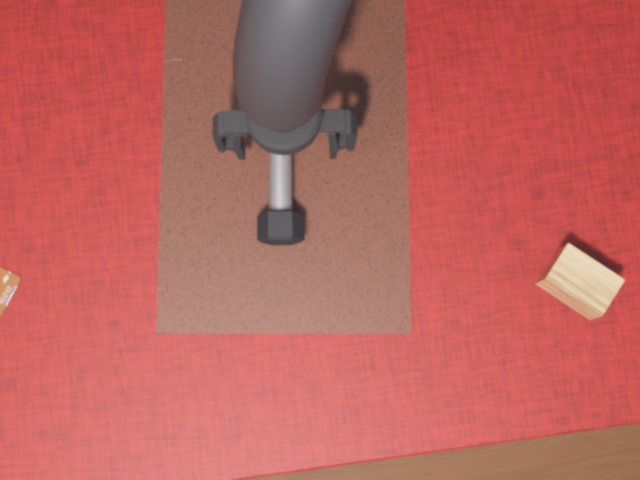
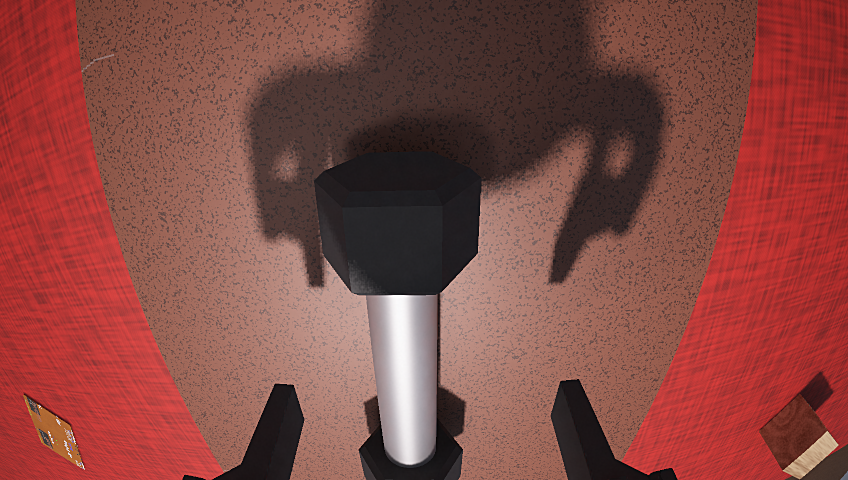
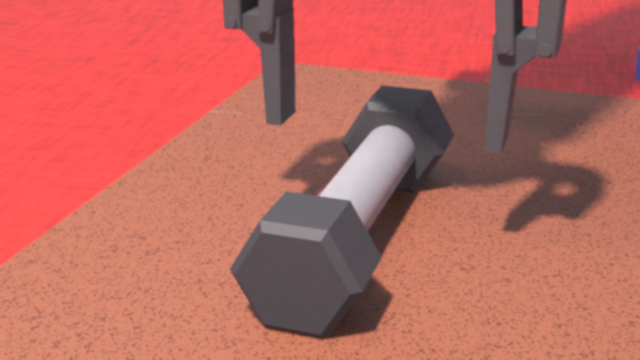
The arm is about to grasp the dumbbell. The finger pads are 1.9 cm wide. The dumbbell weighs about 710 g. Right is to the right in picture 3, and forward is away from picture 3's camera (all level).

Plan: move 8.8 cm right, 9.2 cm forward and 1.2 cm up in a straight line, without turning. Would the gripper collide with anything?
No
